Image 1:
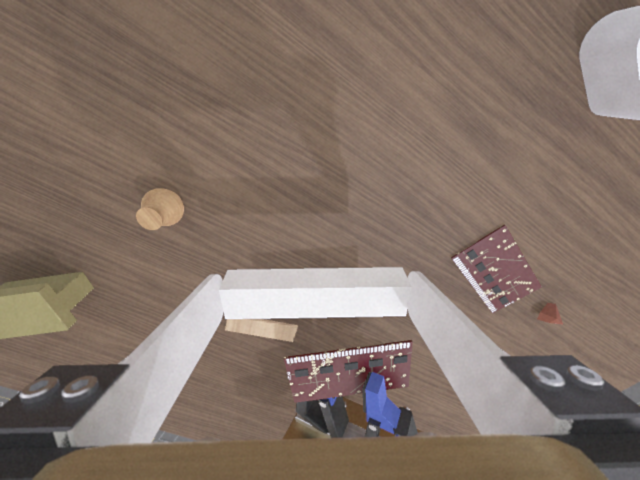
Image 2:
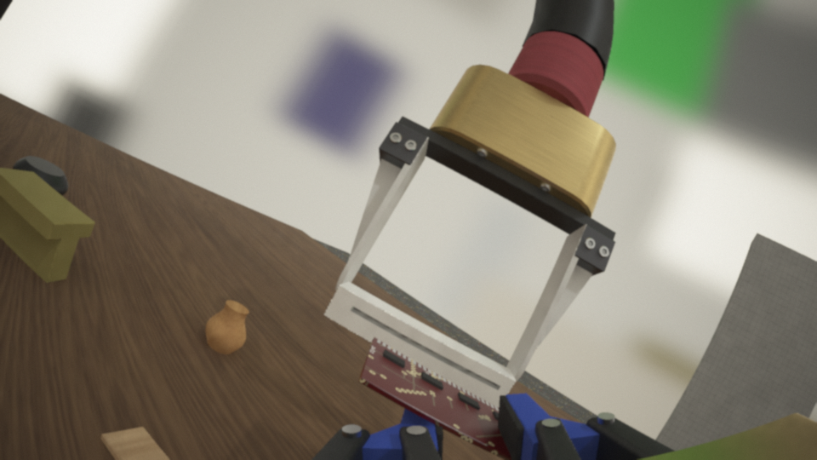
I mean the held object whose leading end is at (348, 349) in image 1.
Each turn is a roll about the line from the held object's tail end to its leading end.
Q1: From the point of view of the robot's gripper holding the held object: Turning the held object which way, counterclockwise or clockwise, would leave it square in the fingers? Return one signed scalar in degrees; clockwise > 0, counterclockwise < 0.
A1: -32

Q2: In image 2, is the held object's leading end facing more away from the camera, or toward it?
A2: Away

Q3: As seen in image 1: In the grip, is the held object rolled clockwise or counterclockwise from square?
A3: Counterclockwise

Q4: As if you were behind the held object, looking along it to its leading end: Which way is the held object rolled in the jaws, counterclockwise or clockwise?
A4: Clockwise
